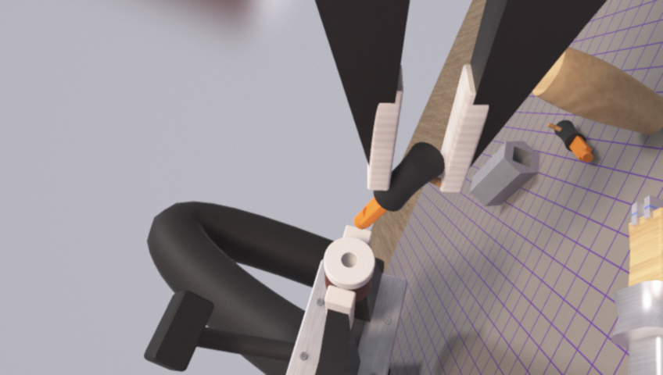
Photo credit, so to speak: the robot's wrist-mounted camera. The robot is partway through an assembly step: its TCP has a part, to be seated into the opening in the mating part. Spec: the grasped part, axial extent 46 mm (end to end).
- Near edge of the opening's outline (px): (348, 267)
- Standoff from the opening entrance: 20 mm
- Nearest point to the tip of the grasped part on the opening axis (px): (350, 237)
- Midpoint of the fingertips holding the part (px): (413, 177)
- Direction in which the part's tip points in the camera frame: [-0.36, 0.45, 0.81]
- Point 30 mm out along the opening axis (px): (351, 225)
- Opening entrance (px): (349, 259)
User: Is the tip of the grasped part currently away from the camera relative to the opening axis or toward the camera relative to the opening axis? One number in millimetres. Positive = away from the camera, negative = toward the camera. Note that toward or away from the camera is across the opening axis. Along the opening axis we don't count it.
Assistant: 6
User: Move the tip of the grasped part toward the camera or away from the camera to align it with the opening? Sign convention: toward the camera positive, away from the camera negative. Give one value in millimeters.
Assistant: 6
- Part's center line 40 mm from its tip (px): (416, 169)
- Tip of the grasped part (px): (360, 222)
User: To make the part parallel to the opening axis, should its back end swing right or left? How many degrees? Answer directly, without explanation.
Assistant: Left, 22.3°
